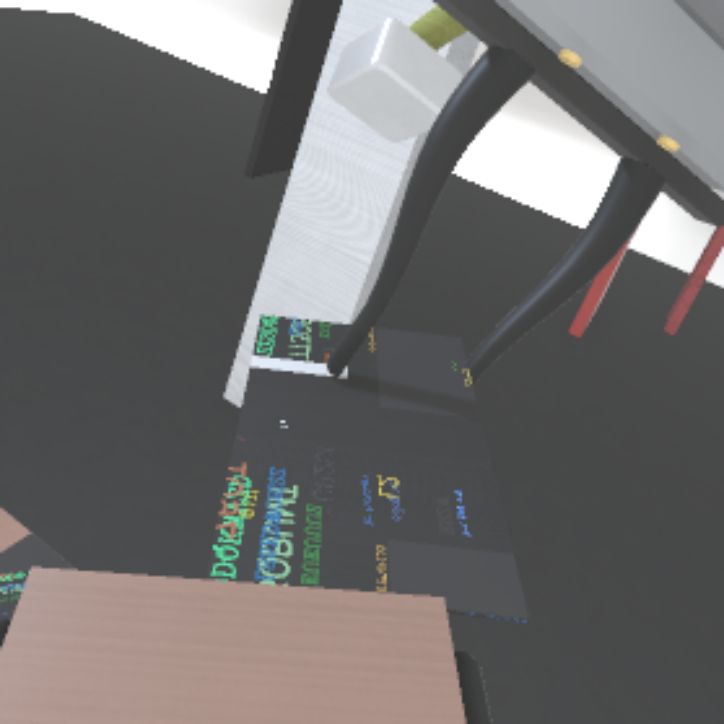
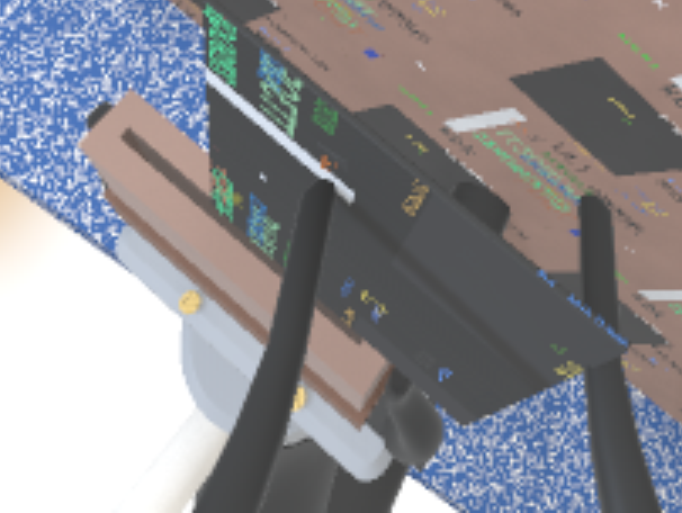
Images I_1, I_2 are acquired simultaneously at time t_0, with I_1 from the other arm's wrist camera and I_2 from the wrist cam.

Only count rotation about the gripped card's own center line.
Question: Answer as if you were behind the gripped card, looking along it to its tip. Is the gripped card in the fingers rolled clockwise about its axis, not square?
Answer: yes

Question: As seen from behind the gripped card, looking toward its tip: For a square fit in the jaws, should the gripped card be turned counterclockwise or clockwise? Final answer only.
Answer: counterclockwise

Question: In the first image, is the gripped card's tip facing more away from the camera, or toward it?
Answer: toward

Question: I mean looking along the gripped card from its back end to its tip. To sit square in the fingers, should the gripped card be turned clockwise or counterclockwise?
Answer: counterclockwise
